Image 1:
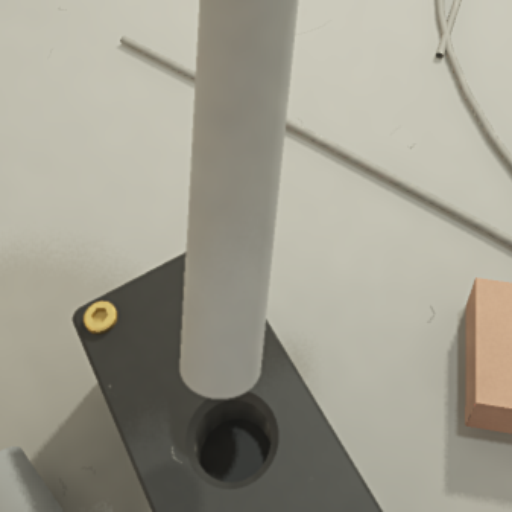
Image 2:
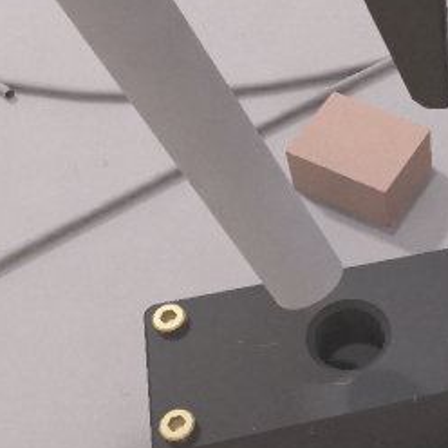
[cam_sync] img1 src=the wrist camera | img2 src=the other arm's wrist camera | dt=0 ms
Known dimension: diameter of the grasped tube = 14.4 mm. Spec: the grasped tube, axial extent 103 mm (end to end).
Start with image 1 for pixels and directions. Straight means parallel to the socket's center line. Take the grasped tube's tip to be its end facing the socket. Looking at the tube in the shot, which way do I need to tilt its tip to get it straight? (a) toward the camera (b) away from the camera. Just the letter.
b
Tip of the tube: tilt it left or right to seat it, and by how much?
Right by 11.5°
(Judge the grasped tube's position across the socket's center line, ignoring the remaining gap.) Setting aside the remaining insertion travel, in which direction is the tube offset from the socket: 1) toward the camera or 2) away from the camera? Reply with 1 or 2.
2
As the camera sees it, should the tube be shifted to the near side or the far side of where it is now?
the near side
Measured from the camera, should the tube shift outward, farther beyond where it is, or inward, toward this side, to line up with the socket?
Inward
